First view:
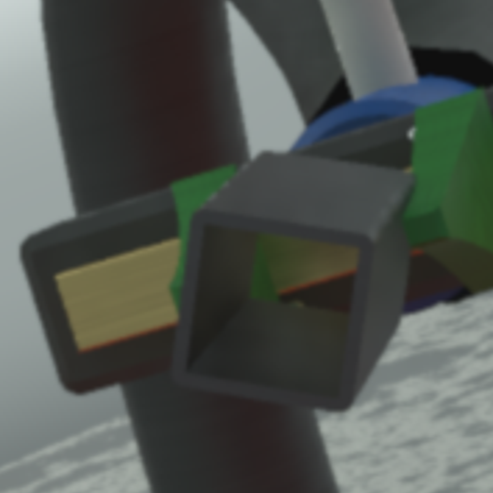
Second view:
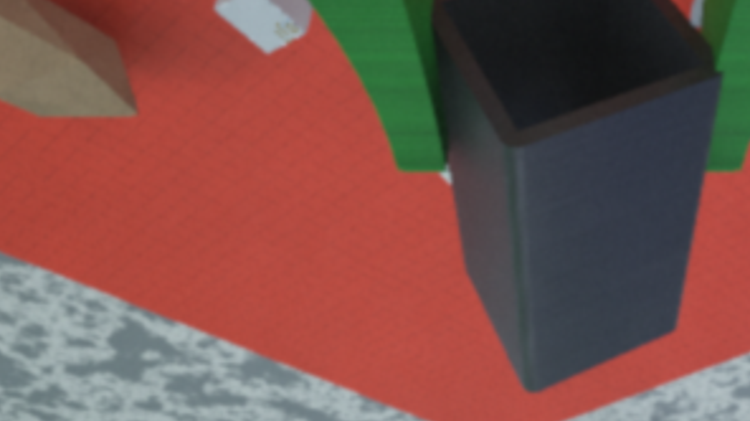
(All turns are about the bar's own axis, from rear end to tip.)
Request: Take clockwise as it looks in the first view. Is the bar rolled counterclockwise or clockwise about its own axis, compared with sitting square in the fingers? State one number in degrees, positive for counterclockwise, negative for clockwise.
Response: -26
